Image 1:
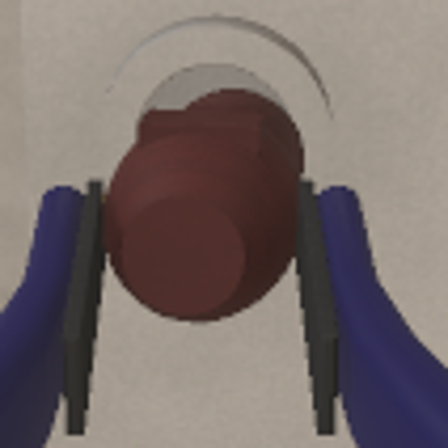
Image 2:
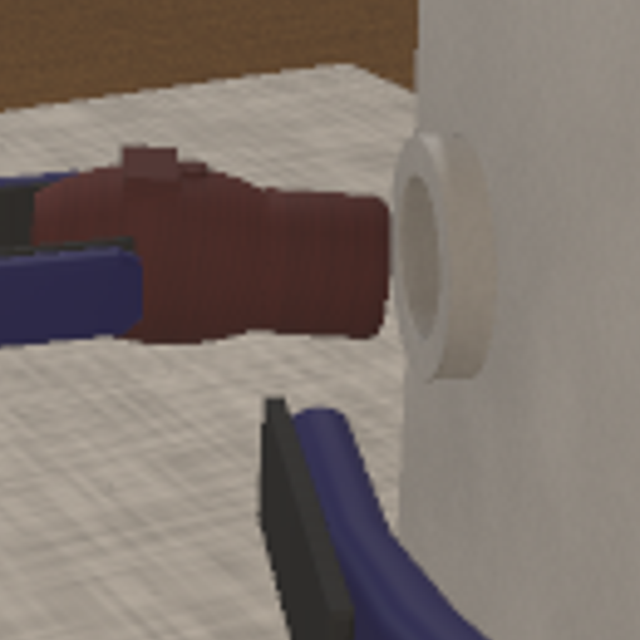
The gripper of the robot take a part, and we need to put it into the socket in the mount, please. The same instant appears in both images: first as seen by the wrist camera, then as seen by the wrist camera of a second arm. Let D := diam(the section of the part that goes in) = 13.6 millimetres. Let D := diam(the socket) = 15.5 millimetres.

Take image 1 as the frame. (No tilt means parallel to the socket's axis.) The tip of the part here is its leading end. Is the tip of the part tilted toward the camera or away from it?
away

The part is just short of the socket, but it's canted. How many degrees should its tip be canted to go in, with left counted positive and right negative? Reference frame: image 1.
+6.3°

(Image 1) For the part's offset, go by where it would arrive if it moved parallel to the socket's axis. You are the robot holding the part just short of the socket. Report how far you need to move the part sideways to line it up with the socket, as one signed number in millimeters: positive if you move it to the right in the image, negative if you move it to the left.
-2 mm

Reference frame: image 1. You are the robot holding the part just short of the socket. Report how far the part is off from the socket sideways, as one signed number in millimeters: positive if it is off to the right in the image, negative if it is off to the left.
+2 mm
